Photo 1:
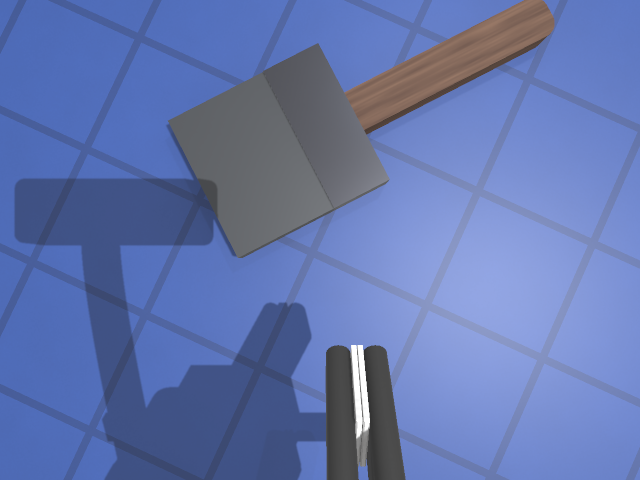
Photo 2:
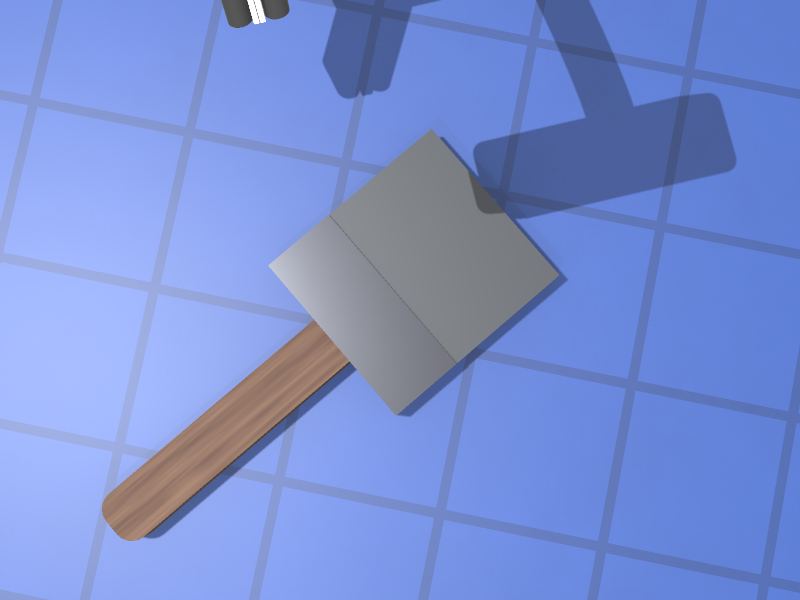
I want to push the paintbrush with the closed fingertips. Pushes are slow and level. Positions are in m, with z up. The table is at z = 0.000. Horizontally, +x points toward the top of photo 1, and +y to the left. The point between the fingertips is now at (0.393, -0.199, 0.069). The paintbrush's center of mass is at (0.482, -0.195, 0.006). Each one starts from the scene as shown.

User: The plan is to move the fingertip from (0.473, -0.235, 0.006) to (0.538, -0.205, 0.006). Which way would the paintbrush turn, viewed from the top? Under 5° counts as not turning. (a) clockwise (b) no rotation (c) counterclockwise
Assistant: c

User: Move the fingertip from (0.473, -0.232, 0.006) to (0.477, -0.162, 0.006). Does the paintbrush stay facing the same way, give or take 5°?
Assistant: No.

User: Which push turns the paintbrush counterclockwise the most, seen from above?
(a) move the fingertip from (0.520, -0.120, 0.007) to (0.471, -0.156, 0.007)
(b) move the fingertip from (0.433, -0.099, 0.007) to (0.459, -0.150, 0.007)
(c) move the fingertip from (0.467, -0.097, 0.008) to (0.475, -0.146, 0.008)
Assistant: (a)

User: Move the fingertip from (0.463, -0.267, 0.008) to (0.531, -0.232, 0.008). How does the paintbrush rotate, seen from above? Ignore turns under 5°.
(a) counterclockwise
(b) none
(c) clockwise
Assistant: a

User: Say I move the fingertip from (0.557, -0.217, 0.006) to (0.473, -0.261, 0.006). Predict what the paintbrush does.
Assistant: It slides, and turns clockwise by about 40° (seen from above).

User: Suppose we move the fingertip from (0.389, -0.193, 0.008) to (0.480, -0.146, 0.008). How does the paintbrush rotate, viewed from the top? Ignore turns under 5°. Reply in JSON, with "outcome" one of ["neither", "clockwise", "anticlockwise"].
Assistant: {"outcome": "clockwise"}

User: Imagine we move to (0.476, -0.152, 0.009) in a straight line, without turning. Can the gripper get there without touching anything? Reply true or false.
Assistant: false

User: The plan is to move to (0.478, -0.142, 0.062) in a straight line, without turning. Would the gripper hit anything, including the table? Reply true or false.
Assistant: false

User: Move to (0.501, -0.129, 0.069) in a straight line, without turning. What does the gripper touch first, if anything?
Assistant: Nothing

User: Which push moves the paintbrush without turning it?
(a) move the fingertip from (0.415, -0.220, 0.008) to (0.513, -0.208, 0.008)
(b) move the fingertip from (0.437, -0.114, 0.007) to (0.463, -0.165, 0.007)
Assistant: (b)
